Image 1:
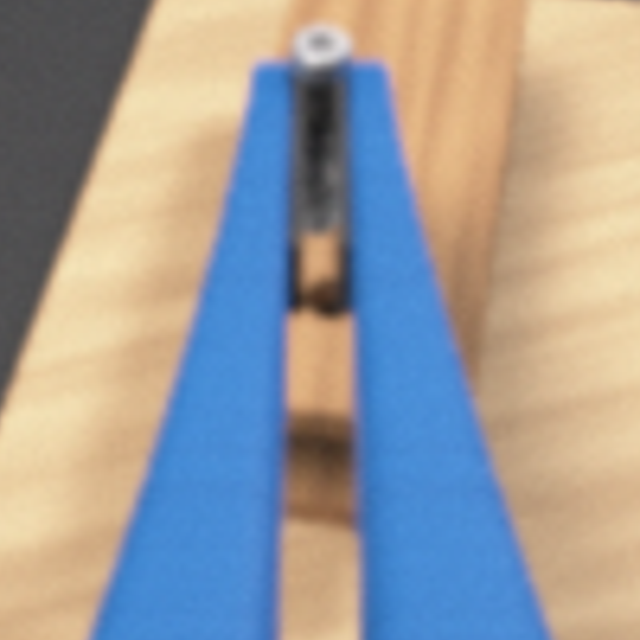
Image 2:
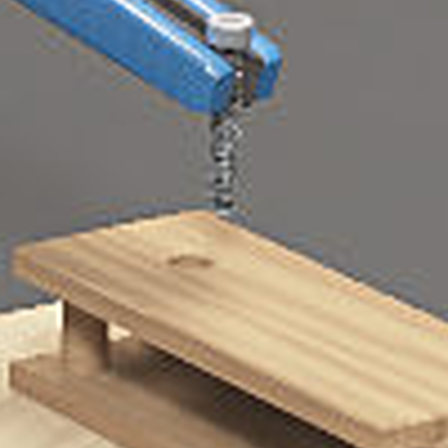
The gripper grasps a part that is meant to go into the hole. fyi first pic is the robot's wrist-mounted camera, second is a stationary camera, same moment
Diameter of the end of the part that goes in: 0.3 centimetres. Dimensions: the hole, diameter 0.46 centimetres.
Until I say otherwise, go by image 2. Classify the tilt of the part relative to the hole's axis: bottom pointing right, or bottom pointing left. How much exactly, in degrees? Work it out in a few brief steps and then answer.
Bottom at (221, 209)
20 mm back along its center line: (229, 21)
If it were straight, that would be at (229, 20)
The difference has a component of 0.8 px right
At about 10.08 px/mm, that's 0.8 / 10.08 = 0.1 mm
Its tail end leans asin(0.1 / 20) = 0° that way
Final answer: 0°
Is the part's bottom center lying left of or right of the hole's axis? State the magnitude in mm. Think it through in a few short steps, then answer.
Bottom at (221, 209), hole at (190, 260)
Gap along the axis ≈ 6.0 mm
Pushed straight in, it lands at (218, 264)
Its miss has a component of 28.2 px right
Scale that way ≈ 9.93 px/mm
Offset = 28.2 / 9.93 = 2.8 mm
Final answer: 2.8 mm right
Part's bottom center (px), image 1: (317, 225)
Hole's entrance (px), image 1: (330, 297)
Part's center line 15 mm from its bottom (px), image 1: (320, 93)
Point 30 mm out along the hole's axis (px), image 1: (336, 30)
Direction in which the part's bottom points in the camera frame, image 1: [-0.02, 0.74, 0.67]
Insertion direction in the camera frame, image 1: [-0.01, 0.73, 0.68]
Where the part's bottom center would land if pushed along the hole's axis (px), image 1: (316, 273)
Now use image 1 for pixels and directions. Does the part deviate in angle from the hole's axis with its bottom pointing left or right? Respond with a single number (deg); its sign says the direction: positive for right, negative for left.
0
